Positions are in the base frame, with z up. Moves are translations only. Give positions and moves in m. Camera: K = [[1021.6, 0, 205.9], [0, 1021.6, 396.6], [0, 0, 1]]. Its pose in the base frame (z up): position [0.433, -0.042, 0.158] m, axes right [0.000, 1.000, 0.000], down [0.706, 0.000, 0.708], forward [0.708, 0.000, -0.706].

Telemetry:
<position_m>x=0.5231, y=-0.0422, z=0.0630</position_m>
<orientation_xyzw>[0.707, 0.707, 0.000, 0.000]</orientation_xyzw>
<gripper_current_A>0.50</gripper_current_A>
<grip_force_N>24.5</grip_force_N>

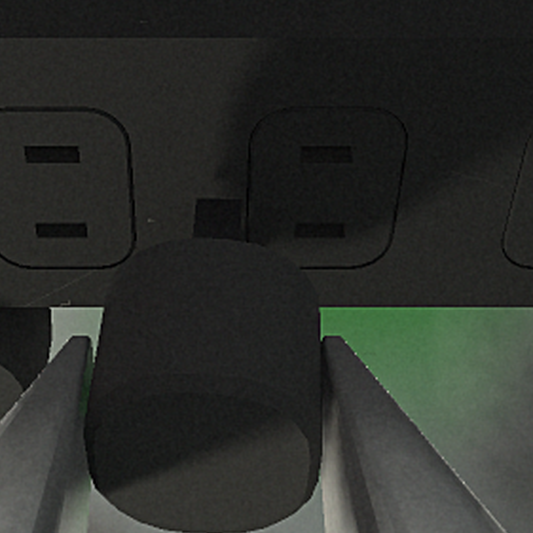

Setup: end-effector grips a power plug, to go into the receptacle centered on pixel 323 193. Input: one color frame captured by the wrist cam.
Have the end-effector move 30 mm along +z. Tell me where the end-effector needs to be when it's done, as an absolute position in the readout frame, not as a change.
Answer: x=0.5231, y=-0.0422, z=0.0930
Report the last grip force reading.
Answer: 24.5 N
